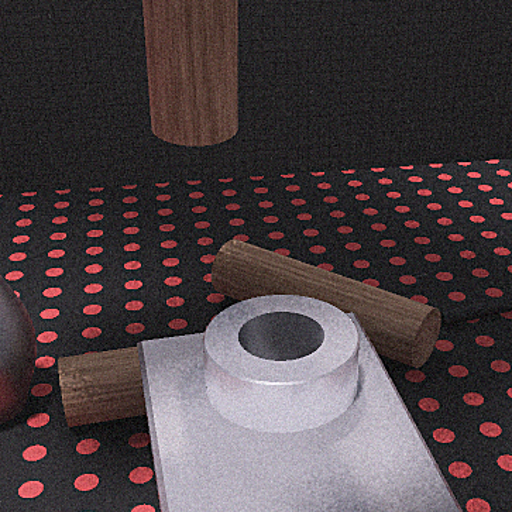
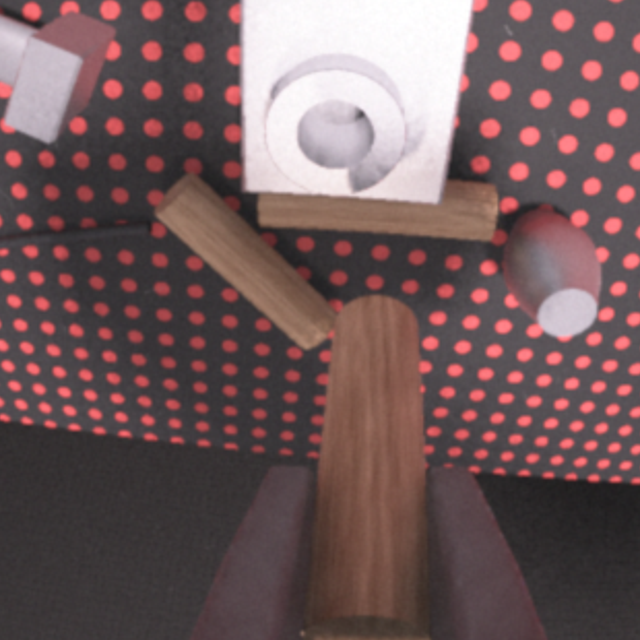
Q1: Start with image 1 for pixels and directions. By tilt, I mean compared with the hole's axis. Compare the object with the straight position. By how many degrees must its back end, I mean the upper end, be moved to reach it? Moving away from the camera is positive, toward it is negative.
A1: +4°
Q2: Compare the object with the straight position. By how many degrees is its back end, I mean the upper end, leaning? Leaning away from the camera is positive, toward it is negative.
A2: -4°
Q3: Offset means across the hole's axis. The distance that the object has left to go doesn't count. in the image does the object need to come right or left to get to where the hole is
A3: right
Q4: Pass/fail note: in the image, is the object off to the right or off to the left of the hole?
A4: Off to the left
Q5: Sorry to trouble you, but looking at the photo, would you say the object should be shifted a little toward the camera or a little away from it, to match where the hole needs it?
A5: toward
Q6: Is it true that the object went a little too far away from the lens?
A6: Yes
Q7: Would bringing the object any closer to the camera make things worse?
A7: No
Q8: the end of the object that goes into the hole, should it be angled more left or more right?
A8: right
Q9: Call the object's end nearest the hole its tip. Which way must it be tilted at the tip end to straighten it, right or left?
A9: right
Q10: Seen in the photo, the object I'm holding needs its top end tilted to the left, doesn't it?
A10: Yes
